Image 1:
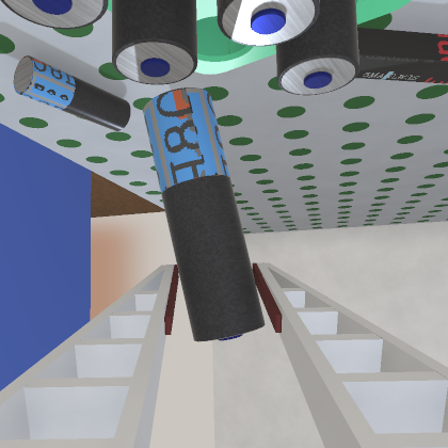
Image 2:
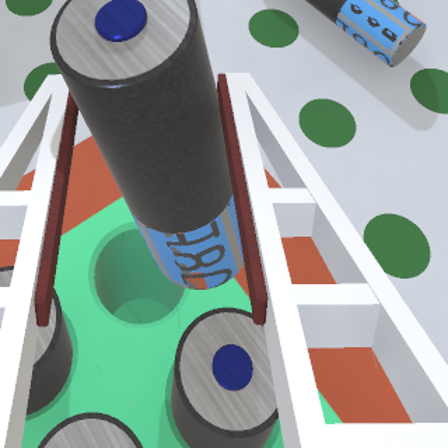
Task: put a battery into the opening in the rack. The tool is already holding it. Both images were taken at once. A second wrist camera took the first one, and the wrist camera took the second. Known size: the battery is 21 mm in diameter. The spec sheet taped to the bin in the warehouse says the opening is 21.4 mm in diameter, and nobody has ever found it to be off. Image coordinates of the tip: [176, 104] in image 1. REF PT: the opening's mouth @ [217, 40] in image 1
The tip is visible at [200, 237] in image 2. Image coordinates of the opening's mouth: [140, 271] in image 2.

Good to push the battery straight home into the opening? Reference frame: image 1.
Not yet. Tilt the battery's back end 12 deg left, pivoting on its tip. Move the battery 12.9 mm right and 0.9 mm away from the camera. Then slide it straight in.
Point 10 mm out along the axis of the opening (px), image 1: [218, 71]
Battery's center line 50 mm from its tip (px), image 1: [214, 265]
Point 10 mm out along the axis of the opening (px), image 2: [139, 254]
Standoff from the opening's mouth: 20.5 mm
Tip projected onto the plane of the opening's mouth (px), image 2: [196, 275]
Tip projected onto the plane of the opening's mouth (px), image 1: [175, 40]
